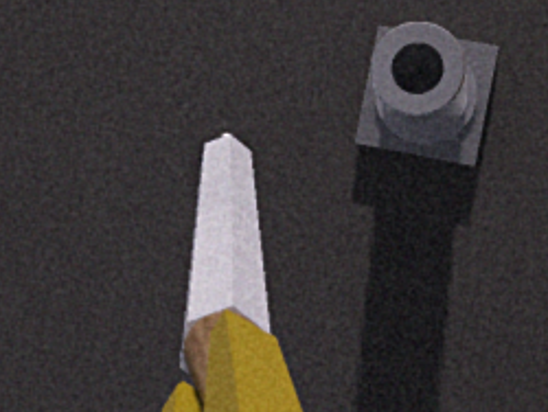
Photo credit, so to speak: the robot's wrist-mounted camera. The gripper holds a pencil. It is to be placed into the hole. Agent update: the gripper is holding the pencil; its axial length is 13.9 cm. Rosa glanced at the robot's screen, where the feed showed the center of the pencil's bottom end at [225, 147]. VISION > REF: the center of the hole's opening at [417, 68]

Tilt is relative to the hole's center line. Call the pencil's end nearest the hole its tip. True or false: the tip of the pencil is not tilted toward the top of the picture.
False
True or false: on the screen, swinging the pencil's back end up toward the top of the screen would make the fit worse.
False
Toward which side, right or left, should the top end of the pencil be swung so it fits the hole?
left
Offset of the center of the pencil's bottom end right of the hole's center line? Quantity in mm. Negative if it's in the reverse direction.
-34.8
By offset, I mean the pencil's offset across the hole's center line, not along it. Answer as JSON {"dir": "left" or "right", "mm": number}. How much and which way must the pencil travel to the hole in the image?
{"dir": "right", "mm": 34.8}
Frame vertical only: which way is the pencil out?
Toward the bottom
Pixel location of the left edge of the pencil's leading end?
[206, 148]
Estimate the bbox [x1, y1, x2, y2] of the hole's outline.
[391, 42, 443, 94]
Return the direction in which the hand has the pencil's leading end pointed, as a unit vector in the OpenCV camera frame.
[-0.01, -0.20, 0.98]
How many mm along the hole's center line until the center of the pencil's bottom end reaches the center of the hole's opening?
Can't tell exactly when looking along the axis: probably 8 to 34 mm. A side view would settle it.
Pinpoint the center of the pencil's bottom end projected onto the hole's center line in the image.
[413, 57]
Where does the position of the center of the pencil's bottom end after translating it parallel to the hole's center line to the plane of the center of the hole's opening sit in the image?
[239, 153]
